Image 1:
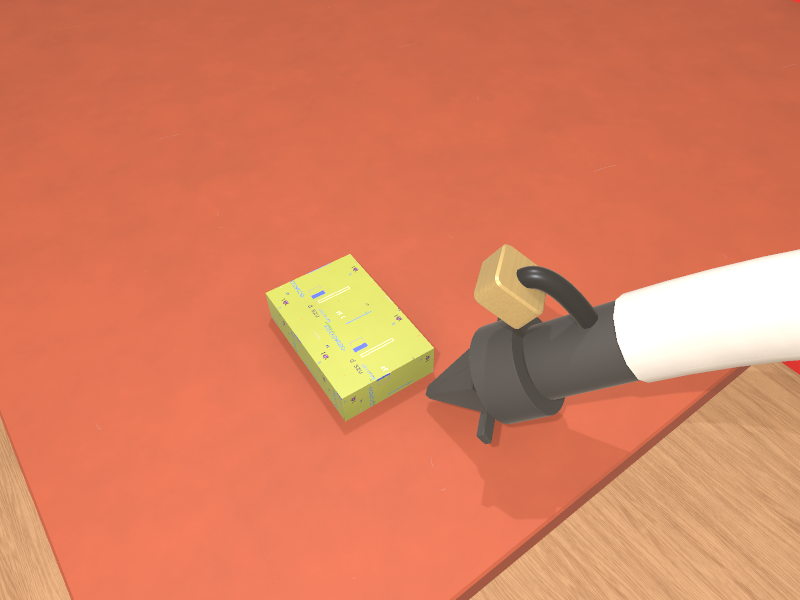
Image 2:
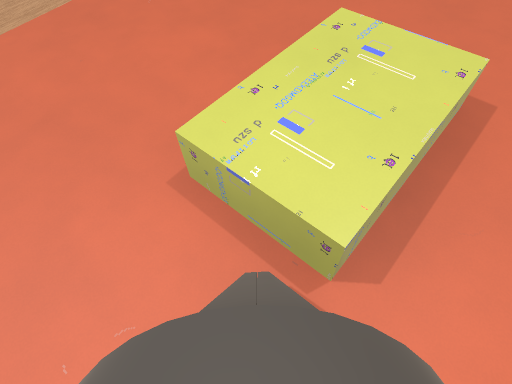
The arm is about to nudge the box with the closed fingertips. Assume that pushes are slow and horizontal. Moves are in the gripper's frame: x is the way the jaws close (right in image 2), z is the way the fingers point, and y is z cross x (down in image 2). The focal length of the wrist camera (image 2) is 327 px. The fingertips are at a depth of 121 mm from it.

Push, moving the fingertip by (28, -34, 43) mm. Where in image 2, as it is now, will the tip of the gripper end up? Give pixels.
(312, 160)

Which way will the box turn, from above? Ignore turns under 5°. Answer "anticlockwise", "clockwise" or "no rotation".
no rotation

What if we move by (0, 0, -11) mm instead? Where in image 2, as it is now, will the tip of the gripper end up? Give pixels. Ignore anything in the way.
(257, 295)

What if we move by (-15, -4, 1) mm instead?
(217, 267)
